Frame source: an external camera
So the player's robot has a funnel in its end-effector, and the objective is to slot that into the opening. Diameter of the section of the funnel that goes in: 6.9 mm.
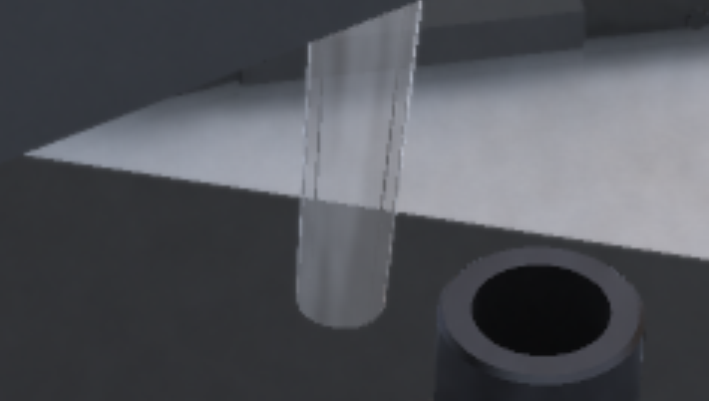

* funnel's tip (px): [340, 299]
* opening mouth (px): [541, 309]
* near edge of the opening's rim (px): [541, 356]
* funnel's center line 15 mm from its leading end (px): [357, 102]
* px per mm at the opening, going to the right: 16.3
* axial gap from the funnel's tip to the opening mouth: 0.3 mm
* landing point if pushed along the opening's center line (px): [340, 303]
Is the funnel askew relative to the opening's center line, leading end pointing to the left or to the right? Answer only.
left
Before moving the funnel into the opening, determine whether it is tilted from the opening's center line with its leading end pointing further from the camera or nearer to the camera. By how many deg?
nearer, 1.0 degrees
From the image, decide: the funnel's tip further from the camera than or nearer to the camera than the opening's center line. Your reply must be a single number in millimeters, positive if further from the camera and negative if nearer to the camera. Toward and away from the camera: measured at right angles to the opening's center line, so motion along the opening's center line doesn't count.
0.2
